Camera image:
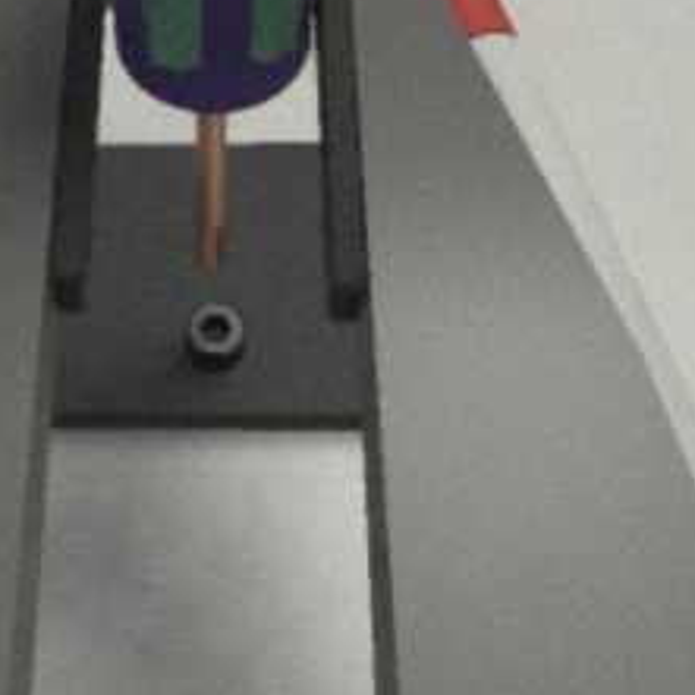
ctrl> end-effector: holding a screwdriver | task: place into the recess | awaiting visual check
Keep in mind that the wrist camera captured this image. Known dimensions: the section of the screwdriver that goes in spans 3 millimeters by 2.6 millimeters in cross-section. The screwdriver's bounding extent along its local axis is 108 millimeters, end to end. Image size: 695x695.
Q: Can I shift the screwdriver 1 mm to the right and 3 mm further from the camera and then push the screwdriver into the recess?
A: No. That move goes the wrong way. Roll the screwdriver 2° anticlockwise, as seen from its tail end. Shift the screwdriver 1 mm to the right and 3 mm nearer to the camera. Then guide it straight in.

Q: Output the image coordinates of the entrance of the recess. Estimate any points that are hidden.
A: (215, 327)

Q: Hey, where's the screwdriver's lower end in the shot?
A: (210, 261)

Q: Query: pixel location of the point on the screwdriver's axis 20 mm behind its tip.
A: (211, 166)

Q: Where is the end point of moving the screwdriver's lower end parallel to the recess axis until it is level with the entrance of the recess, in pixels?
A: (209, 304)
